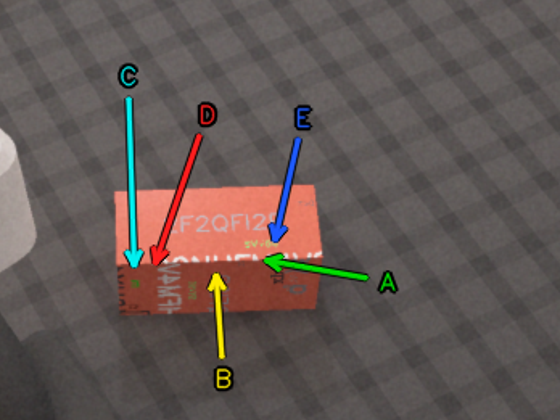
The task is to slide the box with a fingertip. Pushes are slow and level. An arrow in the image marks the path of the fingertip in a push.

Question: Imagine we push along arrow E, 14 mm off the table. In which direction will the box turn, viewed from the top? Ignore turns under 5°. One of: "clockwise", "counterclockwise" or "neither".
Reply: clockwise
